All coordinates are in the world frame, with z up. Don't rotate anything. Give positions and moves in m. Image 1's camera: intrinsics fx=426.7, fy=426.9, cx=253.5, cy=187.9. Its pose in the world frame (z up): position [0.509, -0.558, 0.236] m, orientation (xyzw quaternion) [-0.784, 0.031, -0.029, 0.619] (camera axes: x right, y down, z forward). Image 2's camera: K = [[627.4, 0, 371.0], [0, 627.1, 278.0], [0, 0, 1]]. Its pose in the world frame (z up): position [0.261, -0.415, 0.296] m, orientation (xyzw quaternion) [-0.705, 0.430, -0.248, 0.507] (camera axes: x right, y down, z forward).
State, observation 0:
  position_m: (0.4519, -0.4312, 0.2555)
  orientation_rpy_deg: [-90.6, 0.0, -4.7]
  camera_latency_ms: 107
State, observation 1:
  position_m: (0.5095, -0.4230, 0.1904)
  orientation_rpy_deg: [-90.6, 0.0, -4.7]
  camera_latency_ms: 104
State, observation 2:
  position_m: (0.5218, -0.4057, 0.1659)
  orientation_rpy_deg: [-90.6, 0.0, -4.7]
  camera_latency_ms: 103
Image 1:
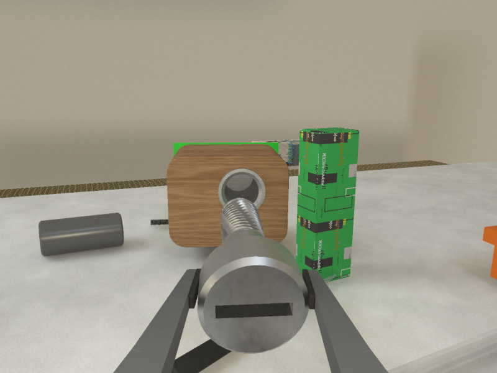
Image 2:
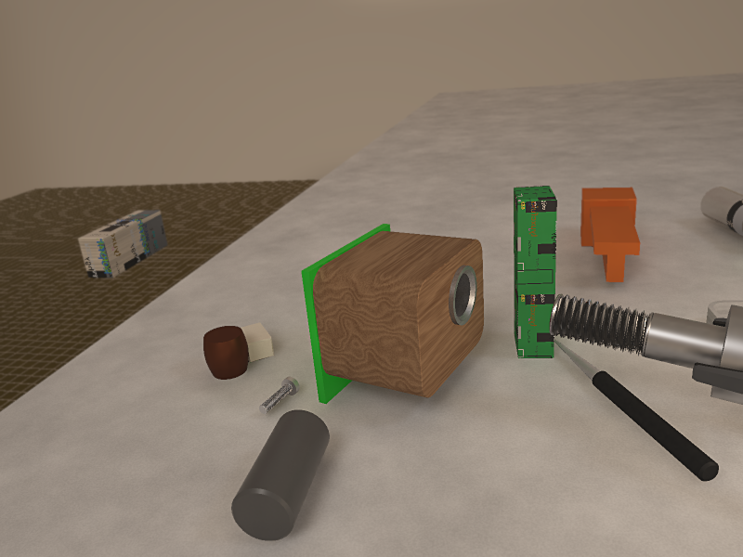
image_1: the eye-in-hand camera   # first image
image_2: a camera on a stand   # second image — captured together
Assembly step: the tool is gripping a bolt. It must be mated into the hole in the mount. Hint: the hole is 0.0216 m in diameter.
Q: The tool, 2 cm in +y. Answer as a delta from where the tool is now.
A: (0.0000, 0.0200, 0.0000)
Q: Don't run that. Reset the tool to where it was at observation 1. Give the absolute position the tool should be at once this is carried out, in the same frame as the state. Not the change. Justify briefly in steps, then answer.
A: Now at (0.5218, -0.4057, 0.1659)
Move by (-0.0123, -0.0173, 0.0245)
x: 0.5218 - 0.0123 = 0.5095
y: -0.4057 - 0.0173 = -0.4230
z: 0.1659 + 0.0245 = 0.1904
Answer: (0.5095, -0.4230, 0.1904)
